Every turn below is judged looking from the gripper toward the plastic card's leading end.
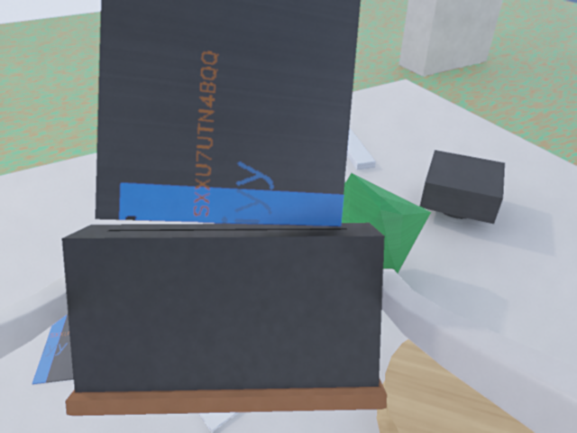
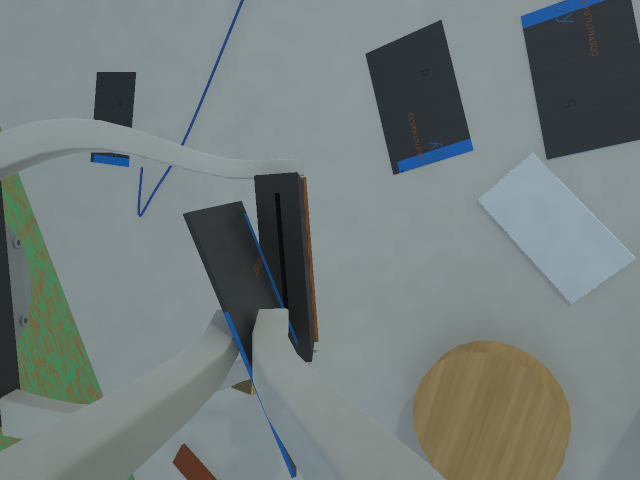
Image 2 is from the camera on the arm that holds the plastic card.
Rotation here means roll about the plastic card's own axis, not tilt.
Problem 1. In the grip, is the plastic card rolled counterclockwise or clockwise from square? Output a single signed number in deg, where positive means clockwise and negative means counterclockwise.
-21

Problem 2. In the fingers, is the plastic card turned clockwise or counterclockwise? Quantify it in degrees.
21 degrees counterclockwise
